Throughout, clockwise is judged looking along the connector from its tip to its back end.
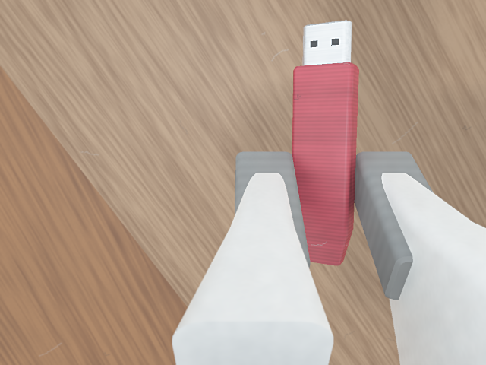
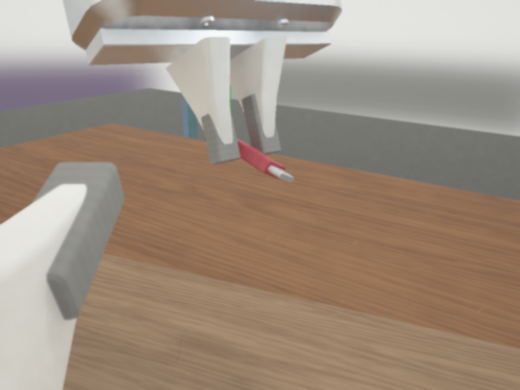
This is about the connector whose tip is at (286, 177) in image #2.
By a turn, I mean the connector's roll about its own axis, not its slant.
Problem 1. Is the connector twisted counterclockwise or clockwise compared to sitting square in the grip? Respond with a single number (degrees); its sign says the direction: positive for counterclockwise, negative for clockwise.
-27.5
